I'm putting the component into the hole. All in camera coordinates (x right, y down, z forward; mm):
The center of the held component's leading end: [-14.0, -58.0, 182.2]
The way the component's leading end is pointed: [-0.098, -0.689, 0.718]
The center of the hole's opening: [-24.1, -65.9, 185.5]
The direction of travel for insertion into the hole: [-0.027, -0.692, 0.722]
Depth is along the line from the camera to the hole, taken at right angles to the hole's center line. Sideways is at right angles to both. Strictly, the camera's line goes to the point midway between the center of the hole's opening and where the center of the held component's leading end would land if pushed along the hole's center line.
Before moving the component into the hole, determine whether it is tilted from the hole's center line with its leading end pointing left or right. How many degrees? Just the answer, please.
4° left
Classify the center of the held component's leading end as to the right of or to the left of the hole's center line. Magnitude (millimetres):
10 mm right
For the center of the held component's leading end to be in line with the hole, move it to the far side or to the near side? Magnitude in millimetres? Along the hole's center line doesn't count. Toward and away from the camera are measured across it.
2 mm to the near side
